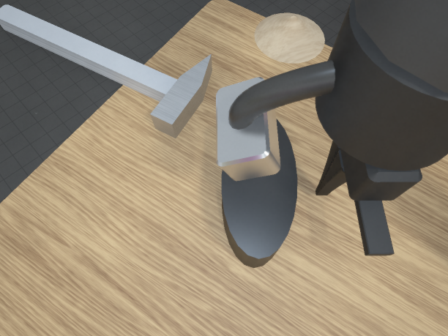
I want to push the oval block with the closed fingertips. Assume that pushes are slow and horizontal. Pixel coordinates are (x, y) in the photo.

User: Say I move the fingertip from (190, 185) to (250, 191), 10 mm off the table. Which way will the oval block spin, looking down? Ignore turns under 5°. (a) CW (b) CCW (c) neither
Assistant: c

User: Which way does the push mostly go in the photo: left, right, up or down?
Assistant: right
